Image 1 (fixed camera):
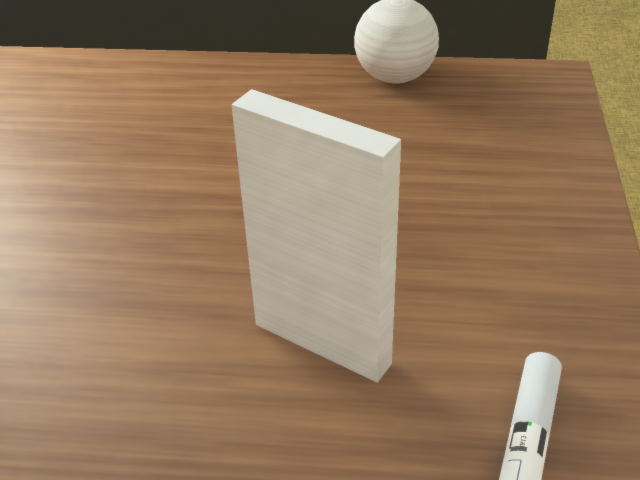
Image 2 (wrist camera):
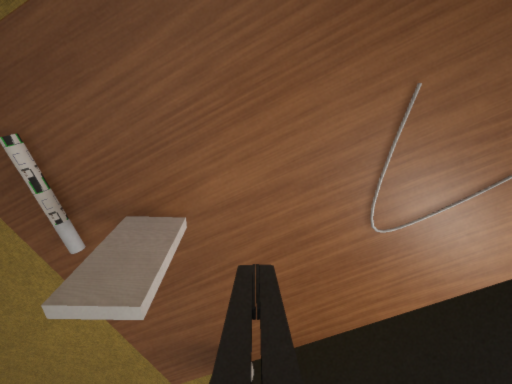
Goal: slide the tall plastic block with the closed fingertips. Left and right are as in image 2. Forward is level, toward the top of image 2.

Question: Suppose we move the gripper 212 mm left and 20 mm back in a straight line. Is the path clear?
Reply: Yes
